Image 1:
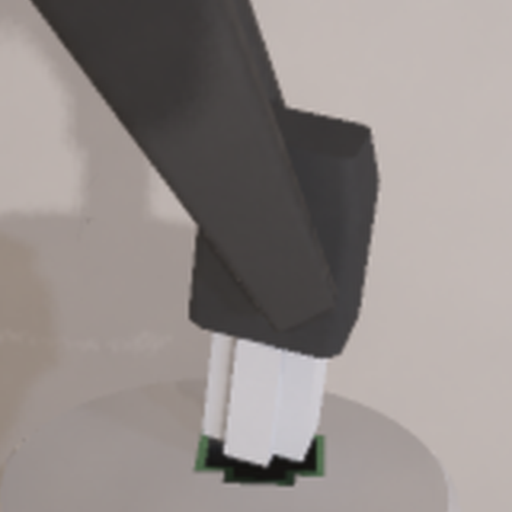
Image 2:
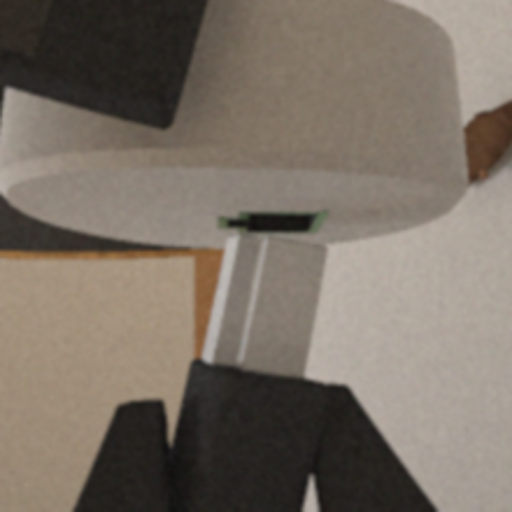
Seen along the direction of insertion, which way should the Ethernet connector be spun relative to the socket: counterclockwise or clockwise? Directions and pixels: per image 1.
It should be spun counterclockwise.
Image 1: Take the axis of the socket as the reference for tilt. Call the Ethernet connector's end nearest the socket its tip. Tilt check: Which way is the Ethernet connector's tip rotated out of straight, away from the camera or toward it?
The tip is rotated 10° away from the camera.
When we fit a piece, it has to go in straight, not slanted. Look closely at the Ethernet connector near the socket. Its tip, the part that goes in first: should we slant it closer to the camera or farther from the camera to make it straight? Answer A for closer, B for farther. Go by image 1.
A
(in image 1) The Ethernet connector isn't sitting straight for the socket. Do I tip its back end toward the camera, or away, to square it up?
Away
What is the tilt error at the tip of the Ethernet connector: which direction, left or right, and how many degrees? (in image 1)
Left, 3°
